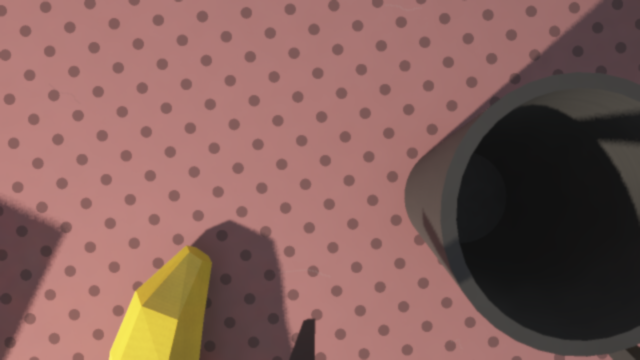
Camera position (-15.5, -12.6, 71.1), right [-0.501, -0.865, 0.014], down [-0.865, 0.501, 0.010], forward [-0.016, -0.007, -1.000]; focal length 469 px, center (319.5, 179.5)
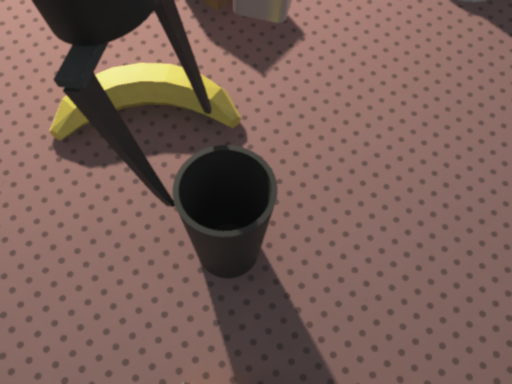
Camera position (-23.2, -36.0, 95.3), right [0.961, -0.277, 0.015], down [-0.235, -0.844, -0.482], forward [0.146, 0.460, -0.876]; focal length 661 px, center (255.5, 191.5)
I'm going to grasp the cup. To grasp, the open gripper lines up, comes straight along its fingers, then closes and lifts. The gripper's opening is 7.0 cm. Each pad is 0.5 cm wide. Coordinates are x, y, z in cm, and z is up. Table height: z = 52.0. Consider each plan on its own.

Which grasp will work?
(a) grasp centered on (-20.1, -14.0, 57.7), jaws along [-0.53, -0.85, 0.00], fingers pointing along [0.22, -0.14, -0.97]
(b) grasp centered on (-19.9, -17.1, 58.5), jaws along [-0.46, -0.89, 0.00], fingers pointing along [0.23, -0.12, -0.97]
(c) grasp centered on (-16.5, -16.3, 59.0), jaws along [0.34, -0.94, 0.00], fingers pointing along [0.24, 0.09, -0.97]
(b)

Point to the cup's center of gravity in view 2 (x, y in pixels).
(226, 223)

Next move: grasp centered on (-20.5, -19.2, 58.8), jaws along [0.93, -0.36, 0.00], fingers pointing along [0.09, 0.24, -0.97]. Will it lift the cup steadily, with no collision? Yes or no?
No

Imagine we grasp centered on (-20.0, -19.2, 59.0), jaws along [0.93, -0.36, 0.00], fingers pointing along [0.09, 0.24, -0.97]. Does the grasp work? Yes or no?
No

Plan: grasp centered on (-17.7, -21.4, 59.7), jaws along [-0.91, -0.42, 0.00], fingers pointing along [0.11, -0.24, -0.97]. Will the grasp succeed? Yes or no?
No

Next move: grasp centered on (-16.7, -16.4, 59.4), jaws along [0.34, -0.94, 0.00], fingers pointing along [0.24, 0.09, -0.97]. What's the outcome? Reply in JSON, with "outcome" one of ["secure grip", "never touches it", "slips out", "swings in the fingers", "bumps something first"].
{"outcome": "slips out"}

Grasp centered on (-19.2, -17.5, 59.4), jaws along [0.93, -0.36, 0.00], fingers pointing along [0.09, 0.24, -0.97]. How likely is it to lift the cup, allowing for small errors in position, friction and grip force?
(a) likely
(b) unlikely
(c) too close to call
a

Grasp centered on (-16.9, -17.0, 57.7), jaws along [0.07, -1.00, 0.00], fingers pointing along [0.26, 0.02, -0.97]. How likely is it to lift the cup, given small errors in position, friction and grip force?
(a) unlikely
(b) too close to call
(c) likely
b
